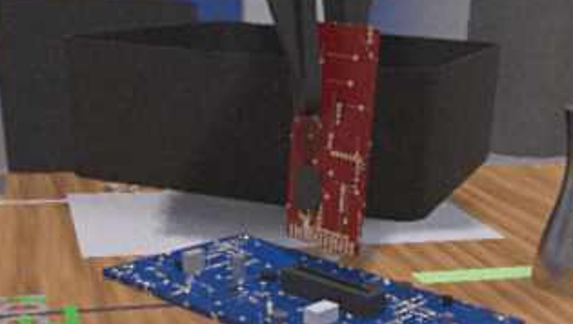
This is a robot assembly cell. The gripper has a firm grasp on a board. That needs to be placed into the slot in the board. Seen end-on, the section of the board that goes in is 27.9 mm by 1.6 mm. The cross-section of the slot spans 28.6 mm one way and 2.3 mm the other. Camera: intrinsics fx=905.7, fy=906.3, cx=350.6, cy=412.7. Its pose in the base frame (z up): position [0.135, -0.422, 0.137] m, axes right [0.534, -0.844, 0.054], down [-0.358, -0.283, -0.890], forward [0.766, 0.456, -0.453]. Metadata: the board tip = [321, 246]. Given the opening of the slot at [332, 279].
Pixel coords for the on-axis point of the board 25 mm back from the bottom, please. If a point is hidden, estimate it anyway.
[328, 158]
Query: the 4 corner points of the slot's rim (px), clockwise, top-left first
[294, 268], [299, 267], [372, 290], [367, 292]
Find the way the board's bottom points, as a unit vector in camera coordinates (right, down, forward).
[-0.08, 0.91, 0.42]
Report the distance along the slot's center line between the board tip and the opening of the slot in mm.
11.1 mm
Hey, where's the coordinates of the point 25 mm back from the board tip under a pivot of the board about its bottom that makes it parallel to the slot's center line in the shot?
[325, 158]
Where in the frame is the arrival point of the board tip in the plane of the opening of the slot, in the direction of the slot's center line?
[320, 282]
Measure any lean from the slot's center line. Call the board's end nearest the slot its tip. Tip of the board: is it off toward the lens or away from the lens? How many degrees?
Toward the lens, 2.2°
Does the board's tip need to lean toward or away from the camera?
It needs to lean away from the camera.
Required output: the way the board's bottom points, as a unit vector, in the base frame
[-0.05, 0.01, -1.00]
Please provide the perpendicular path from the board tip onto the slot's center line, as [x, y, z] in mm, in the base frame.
[5.0, -1.0, 0.0]
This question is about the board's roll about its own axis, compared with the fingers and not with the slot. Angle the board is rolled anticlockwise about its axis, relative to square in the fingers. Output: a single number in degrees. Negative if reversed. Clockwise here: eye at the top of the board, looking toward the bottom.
27.2
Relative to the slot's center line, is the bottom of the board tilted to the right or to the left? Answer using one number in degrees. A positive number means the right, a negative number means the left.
-1.8
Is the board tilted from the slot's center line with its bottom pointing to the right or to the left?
Left
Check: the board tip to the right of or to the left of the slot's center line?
Left
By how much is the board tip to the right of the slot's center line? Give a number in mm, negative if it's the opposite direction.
-3.5
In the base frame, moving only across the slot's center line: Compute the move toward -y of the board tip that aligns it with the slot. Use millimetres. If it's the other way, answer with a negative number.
1.0
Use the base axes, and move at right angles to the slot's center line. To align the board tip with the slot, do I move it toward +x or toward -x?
+x
